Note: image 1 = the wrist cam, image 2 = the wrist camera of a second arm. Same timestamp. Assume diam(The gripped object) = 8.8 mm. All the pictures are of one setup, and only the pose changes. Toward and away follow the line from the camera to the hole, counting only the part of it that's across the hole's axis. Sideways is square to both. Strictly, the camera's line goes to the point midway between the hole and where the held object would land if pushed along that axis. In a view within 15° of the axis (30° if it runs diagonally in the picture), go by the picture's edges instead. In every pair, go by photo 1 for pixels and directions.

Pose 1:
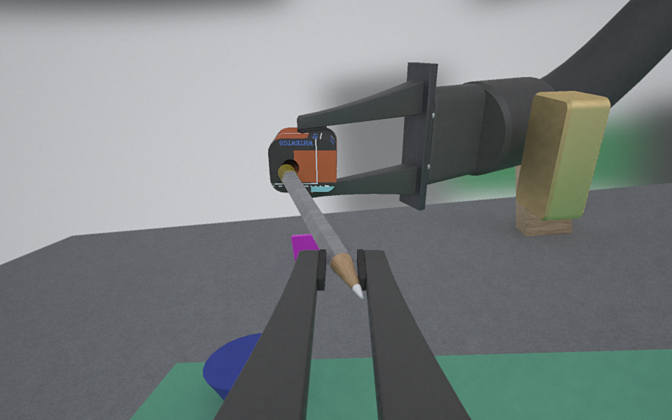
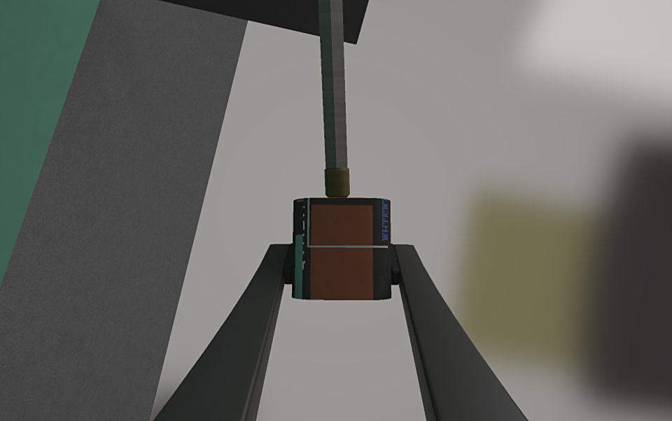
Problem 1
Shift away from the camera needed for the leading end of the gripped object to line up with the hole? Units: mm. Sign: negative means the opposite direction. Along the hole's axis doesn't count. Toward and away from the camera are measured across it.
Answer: -2
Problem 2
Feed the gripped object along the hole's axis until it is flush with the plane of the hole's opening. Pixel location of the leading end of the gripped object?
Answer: (286, 169)
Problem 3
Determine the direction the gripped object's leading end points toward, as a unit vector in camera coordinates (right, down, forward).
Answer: [-0.31, -0.41, 0.86]

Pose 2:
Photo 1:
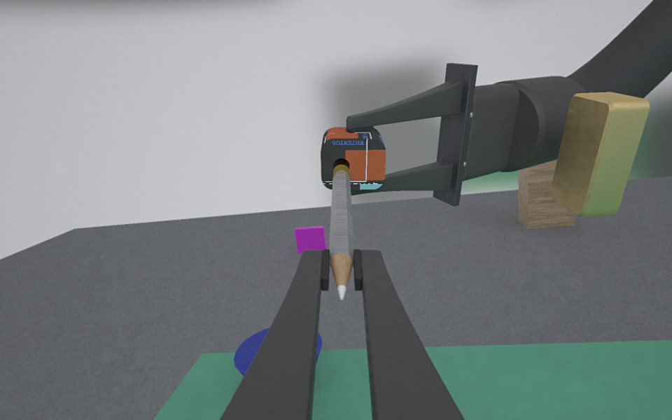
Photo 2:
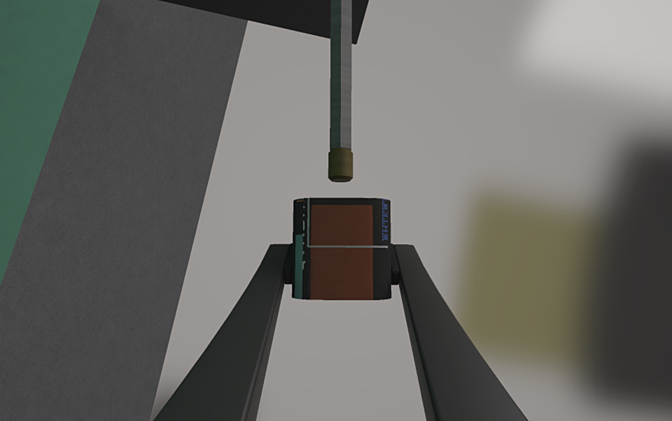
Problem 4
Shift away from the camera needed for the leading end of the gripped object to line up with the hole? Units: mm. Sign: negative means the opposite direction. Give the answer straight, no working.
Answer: 0
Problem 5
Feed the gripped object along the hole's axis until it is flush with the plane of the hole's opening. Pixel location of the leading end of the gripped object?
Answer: (341, 166)
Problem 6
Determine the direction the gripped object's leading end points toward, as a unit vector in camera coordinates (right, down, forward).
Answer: [0.01, -0.42, 0.91]
